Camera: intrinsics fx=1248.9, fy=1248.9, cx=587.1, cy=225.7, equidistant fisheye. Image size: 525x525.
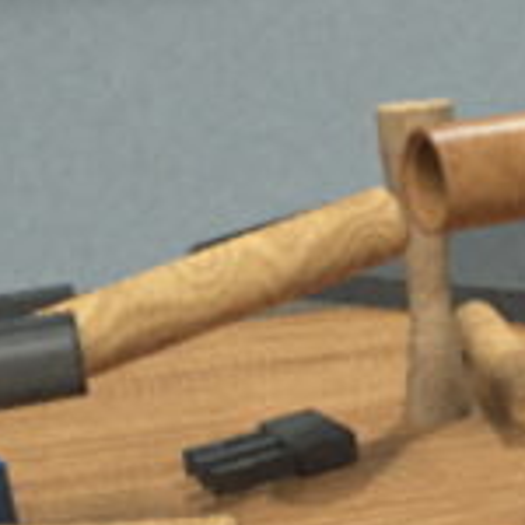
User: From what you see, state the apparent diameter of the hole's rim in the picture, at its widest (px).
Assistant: 82
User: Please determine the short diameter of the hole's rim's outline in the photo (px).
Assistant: 33
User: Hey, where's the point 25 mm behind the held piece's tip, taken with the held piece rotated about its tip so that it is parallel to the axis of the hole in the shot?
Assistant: [295, 236]
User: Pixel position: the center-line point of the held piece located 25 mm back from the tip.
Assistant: [299, 256]
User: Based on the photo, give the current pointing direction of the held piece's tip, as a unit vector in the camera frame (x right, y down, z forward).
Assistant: [0.81, -0.33, 0.49]
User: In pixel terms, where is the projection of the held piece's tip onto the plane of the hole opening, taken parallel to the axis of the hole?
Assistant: [426, 214]
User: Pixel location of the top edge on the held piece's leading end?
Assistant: [386, 192]
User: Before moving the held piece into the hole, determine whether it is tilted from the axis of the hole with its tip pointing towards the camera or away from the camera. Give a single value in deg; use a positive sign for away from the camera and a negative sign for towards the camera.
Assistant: -1
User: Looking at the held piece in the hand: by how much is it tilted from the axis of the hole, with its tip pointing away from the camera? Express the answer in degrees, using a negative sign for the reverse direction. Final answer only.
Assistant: -1
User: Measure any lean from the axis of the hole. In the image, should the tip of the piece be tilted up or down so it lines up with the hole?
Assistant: down
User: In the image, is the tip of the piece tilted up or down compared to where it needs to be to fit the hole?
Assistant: up
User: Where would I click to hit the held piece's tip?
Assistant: [395, 220]
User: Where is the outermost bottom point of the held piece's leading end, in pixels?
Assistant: [404, 247]
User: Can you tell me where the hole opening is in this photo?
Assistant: [423, 181]
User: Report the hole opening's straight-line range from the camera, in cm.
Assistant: 29.4 cm
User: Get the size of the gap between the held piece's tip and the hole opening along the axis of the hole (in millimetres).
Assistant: 8
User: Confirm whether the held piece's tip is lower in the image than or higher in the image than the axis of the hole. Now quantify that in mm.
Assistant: 8 mm lower
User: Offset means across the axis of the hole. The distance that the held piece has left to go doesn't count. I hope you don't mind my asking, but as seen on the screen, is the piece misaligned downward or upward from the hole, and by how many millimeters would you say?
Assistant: Downward, 8 mm
